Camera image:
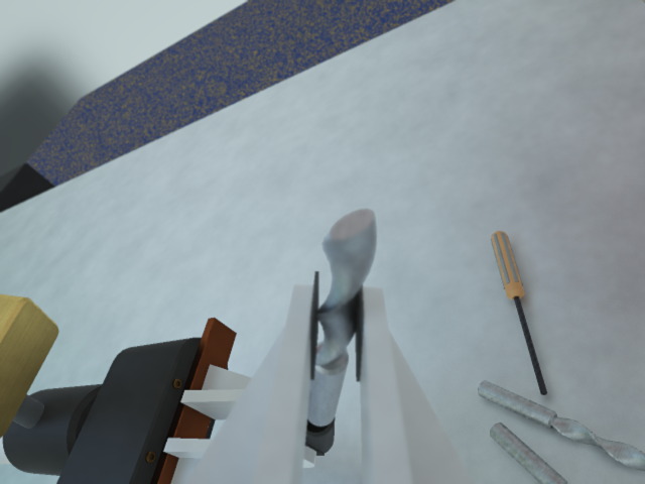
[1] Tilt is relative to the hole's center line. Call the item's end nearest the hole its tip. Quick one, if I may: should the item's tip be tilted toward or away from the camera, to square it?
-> Away

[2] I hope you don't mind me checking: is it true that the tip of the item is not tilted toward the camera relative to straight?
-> No

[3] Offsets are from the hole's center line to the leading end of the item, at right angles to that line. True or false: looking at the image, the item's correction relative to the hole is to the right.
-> False

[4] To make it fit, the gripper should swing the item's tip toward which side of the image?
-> Right

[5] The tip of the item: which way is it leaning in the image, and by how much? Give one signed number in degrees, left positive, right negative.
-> 4°
